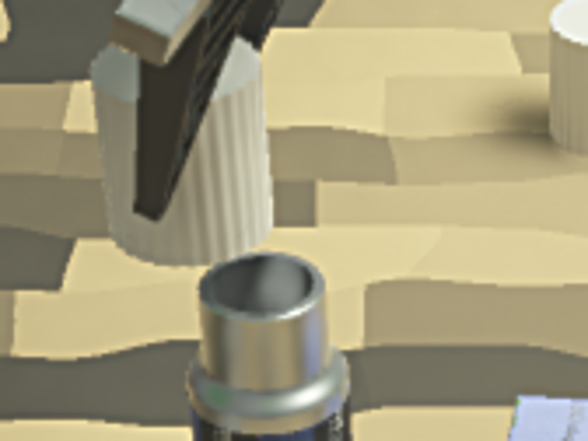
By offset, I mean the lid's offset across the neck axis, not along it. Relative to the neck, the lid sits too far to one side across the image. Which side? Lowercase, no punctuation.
left

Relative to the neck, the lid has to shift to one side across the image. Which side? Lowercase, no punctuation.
right

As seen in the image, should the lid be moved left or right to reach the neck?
Right

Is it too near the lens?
No
